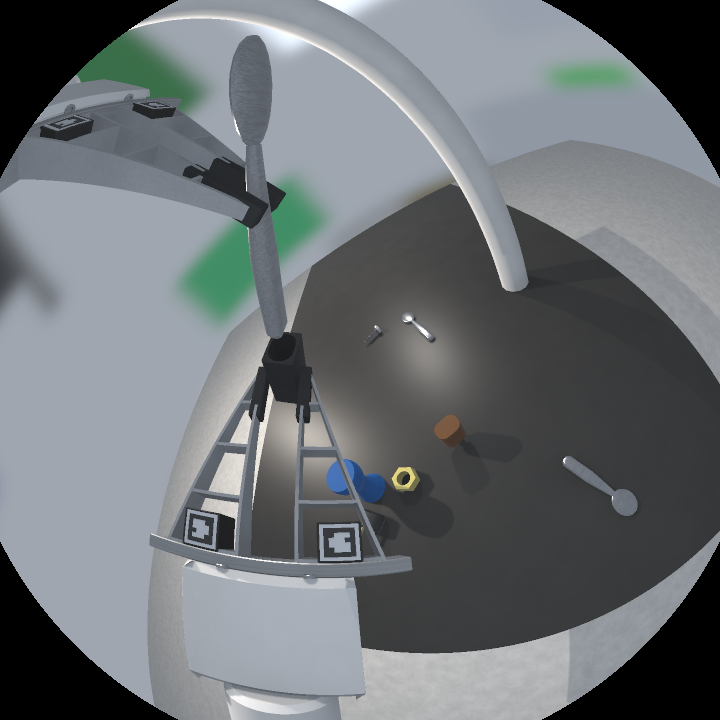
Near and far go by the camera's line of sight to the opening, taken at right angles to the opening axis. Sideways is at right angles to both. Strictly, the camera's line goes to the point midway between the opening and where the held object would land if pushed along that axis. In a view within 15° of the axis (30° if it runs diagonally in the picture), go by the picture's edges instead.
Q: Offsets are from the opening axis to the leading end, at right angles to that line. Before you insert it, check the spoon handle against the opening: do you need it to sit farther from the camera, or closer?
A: Farther
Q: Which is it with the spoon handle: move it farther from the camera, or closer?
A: Move it farther from the camera, 2.5 mm.
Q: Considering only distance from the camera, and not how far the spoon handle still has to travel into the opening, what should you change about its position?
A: Move it farther from the camera
